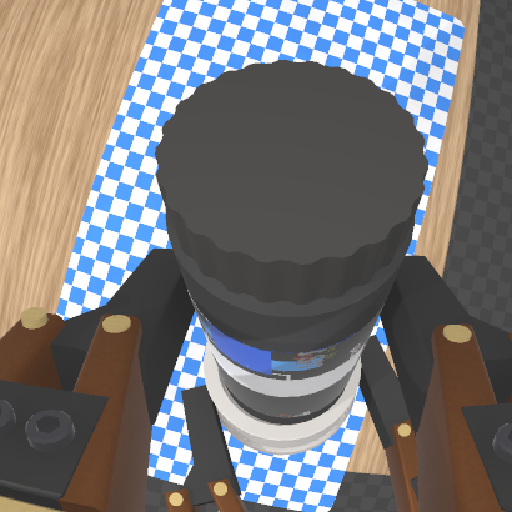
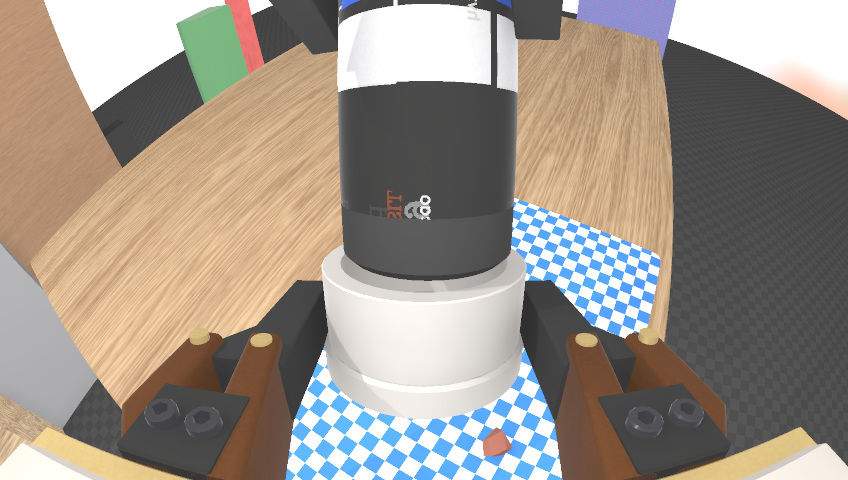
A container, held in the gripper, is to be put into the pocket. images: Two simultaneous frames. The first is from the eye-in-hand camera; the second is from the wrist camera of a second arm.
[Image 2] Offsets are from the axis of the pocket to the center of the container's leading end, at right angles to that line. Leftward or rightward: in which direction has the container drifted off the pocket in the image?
Rightward
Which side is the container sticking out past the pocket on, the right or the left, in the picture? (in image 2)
right
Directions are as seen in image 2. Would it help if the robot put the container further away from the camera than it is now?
Yes
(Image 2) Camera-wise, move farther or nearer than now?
Farther
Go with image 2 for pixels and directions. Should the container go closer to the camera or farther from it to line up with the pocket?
Farther
